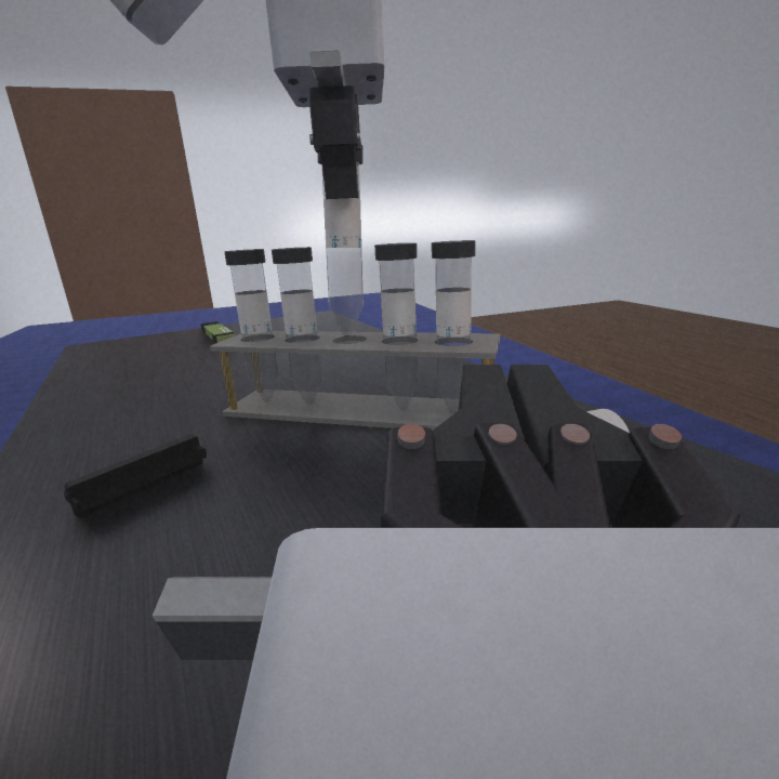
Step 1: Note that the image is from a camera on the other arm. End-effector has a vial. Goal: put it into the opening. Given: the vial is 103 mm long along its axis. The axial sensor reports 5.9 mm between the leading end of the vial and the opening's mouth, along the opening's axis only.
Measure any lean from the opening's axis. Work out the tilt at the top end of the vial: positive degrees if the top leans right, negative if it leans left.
+3°
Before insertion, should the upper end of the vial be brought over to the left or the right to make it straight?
left
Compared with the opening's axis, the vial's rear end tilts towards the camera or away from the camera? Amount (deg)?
2° away
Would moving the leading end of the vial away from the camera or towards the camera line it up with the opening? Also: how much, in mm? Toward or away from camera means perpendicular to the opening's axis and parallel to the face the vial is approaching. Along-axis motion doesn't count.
Hard to tell from this view: somewhere between 8 mm away and 21 mm away. A closer look or another angle would help.
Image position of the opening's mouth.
(349, 339)
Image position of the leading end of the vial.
(347, 336)
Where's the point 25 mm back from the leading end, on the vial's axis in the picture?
(345, 293)
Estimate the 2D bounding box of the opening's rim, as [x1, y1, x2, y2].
[332, 335, 367, 344]
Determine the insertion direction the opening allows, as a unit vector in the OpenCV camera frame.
[0.05, 0.94, 0.34]
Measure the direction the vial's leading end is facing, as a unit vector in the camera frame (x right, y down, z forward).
[0.01, 0.95, 0.30]
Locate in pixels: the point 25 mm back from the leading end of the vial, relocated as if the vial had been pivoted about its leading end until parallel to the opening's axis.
(343, 294)
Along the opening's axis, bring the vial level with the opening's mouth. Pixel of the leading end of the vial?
(348, 345)
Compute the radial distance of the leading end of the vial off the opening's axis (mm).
15
